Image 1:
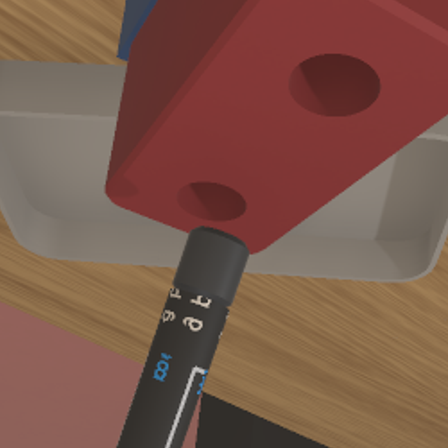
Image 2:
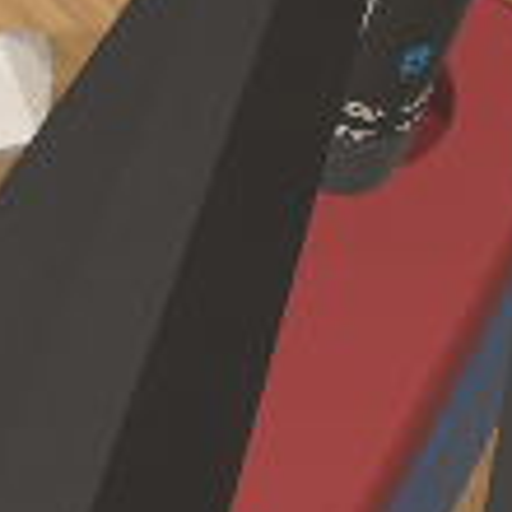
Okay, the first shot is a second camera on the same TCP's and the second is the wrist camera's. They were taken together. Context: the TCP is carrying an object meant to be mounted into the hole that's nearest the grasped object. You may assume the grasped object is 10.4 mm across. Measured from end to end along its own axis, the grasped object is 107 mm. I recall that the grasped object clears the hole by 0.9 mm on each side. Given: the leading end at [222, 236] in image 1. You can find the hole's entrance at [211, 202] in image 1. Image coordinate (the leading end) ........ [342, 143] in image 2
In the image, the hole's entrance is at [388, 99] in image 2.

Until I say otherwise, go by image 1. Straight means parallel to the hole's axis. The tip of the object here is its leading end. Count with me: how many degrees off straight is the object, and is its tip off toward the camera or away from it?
16 degrees, toward the camera.
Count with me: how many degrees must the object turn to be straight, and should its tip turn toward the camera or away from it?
16 degrees, away from the camera.
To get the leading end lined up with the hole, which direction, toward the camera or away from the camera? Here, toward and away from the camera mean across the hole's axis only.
away
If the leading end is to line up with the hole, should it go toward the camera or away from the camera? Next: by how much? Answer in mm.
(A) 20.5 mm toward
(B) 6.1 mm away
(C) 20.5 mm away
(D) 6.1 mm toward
B
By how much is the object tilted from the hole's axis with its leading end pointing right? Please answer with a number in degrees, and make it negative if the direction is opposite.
10
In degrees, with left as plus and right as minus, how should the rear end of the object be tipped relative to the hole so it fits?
-10°
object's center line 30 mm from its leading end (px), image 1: [161, 411]
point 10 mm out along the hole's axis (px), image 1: [202, 256]
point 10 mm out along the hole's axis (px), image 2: [385, 72]
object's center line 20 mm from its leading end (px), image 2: [390, 24]
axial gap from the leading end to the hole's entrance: 9.2 mm
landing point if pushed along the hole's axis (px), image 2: [346, 166]
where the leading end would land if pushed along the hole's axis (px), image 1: [230, 185]
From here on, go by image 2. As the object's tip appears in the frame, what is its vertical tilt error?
Tip tilted down
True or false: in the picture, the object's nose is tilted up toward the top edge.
False
